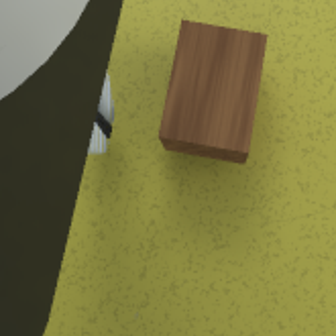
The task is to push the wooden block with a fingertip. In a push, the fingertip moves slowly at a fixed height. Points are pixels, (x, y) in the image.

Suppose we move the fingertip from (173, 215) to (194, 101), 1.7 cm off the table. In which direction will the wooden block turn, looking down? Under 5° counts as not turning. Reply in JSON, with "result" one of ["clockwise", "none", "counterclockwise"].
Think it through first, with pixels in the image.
In the image, it goes mostly up.
The center of mass is at (214, 94).
The push's line passes left of the center of mass.
Pushing up, left of the center of mass, turns it clockwise.
Answer: {"result": "clockwise"}
